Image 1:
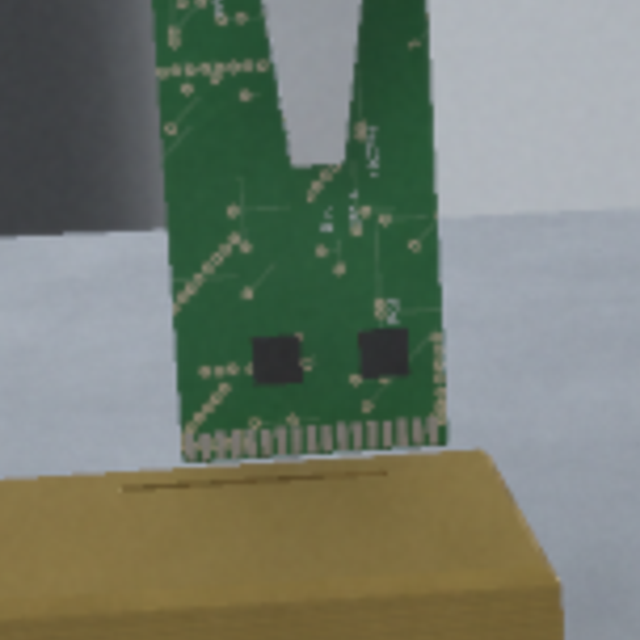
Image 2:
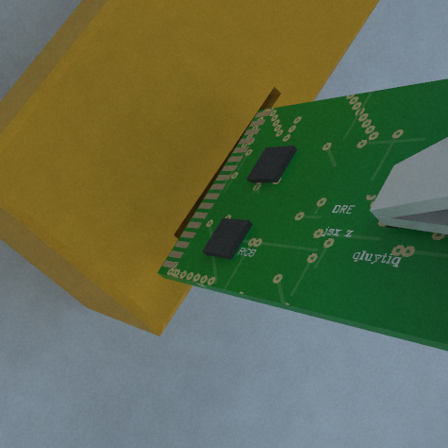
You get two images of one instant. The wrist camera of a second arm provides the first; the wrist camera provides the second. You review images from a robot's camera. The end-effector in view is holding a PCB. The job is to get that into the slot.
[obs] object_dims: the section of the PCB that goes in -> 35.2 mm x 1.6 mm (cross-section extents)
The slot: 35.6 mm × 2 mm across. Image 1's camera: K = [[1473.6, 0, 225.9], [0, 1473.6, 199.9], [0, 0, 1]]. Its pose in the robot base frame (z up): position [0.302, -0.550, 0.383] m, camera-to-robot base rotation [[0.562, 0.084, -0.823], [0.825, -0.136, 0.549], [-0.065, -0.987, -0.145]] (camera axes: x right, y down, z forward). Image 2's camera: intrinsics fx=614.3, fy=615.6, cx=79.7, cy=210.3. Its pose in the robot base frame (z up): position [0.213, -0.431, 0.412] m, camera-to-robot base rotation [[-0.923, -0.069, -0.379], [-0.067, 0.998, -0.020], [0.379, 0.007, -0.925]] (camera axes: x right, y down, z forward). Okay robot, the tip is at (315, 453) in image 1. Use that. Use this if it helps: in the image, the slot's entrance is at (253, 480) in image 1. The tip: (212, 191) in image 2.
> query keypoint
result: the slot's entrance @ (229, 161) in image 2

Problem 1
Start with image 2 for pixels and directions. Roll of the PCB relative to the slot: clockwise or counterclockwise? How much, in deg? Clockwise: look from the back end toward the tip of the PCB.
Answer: Counterclockwise, 2°

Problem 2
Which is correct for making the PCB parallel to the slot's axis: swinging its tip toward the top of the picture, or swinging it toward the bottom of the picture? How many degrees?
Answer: Down, 2°

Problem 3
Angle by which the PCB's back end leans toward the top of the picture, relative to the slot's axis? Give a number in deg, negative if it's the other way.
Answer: -2
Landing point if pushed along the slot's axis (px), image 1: (316, 480)
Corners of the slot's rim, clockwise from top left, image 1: (121, 486), (385, 470), (387, 474), (120, 491)
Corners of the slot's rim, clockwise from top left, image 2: (274, 86), (281, 93), (181, 241), (173, 234)
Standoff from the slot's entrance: 3.7 mm
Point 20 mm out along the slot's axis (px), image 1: (244, 334)
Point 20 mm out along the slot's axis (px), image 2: (307, 152)

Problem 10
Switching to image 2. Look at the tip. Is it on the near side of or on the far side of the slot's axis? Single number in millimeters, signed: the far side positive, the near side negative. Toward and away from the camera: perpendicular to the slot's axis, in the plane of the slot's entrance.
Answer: -6.8

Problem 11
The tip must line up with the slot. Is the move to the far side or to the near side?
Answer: Far side

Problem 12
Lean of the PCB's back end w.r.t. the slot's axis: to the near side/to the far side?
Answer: Far side

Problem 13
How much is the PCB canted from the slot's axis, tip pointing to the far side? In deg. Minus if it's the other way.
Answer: -2
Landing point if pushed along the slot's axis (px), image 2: (200, 192)

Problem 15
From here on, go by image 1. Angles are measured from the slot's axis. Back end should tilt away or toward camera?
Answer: toward

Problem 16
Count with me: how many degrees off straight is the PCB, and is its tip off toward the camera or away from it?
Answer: 2 degrees, toward the camera.
